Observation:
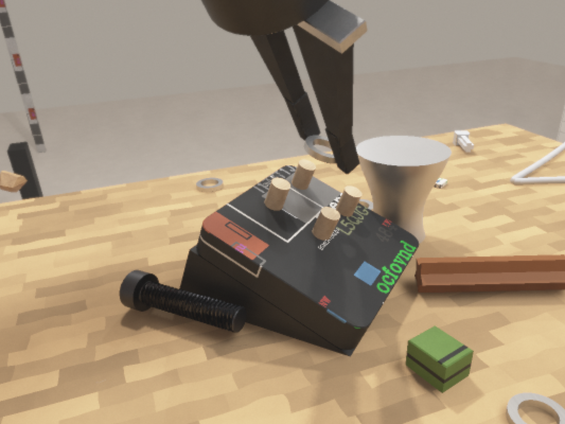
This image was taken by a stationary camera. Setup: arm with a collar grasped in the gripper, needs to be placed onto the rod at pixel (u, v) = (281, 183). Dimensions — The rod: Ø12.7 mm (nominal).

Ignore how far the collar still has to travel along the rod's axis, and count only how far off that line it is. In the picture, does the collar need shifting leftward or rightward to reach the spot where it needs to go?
It needs shifting leftward.
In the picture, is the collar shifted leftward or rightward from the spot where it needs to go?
It's shifted rightward.
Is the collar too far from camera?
Yes
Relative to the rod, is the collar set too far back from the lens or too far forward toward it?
Too far back from the lens, 20.4 mm.
